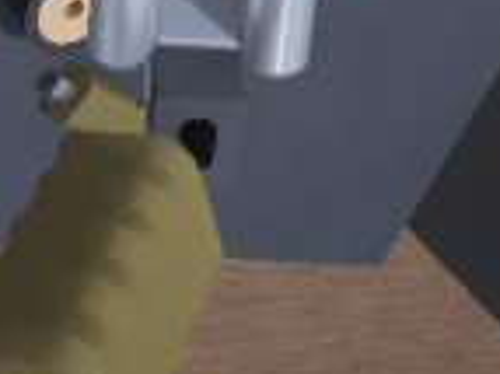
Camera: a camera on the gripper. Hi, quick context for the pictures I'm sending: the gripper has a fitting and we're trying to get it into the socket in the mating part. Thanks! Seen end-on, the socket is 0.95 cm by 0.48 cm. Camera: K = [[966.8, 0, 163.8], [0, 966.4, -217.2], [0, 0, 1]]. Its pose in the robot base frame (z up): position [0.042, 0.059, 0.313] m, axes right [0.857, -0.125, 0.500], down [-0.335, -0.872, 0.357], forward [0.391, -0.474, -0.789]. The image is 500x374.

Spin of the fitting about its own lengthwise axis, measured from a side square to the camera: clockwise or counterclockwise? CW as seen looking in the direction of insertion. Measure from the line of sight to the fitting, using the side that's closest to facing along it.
counterclockwise
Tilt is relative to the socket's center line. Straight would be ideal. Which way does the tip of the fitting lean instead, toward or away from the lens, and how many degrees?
Away from the lens, 4°
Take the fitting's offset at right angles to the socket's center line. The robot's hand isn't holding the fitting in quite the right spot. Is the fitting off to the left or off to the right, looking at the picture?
It's off to the left.
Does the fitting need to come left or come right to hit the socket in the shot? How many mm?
Right, 4.2 mm
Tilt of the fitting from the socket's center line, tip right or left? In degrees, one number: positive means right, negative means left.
21
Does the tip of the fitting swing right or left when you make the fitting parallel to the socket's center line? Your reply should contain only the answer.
left
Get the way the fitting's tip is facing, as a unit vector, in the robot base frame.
[0.76, -0.10, -0.64]
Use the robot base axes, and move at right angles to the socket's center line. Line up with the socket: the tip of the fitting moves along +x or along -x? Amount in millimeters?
+x, 3.6 mm
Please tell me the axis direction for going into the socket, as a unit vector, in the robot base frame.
[0.49, 0.00, -0.87]
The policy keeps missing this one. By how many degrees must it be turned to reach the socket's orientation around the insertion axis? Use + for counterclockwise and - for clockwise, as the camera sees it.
-21°
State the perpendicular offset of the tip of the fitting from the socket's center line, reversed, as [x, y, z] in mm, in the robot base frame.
[3.6, -0.8, 2.0]
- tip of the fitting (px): (162, 154)
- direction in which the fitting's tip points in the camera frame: [0.34, -0.40, 0.85]
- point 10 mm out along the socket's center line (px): (200, 216)
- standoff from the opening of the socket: 1.5 mm
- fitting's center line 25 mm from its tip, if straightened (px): (166, 360)
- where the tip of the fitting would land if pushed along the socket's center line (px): (162, 144)
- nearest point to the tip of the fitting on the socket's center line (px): (196, 155)
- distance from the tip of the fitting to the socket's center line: 4.2 mm
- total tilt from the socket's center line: 21 deg
